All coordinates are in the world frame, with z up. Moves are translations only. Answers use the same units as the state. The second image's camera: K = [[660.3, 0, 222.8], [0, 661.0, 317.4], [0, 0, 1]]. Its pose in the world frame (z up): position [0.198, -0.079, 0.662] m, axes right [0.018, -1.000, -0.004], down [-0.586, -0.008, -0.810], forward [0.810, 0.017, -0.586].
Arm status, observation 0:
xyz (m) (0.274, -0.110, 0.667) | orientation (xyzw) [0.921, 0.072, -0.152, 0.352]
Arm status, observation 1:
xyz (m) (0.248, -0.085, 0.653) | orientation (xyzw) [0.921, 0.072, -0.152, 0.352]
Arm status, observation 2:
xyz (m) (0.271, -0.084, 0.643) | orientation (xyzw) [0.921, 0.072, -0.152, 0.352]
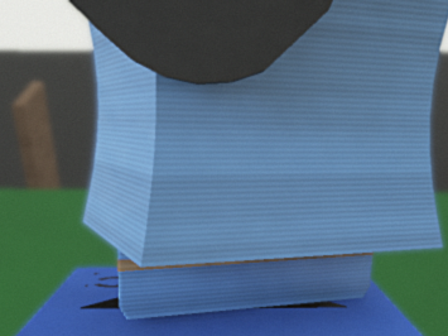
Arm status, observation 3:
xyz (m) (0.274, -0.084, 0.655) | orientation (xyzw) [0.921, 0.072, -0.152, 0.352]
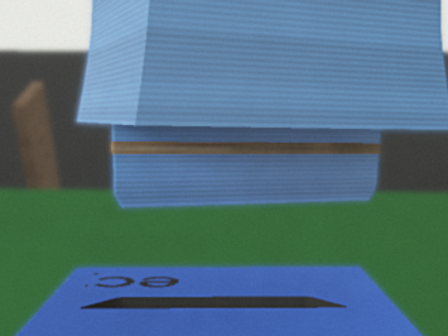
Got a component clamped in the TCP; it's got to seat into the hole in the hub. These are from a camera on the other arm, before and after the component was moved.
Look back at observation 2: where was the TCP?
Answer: (0.271, -0.084, 0.643)
